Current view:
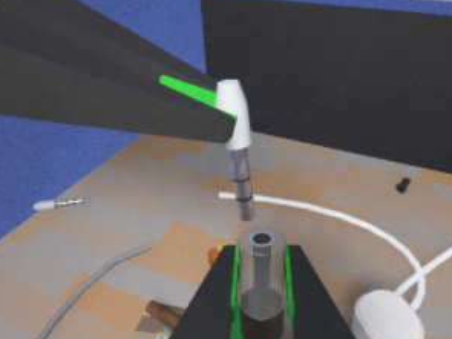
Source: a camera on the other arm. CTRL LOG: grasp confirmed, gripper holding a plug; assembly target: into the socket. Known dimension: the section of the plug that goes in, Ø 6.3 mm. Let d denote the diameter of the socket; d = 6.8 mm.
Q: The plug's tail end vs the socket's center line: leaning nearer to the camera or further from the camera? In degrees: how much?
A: 1° further
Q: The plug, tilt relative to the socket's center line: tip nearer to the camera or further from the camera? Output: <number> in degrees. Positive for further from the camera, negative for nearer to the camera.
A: -1
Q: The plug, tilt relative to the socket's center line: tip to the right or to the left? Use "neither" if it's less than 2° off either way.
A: Right
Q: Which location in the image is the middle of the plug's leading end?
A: (247, 218)
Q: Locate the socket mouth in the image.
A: (262, 238)
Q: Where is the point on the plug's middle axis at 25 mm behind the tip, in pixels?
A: (238, 156)
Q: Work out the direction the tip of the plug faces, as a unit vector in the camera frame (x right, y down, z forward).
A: [0.11, 0.92, 0.38]
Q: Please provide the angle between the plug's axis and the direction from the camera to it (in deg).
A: 57
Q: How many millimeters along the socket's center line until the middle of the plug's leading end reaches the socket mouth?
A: 9.4 mm
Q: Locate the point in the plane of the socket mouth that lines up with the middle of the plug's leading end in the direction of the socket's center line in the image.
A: (247, 239)
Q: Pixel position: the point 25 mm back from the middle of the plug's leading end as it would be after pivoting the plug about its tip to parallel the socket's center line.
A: (246, 156)
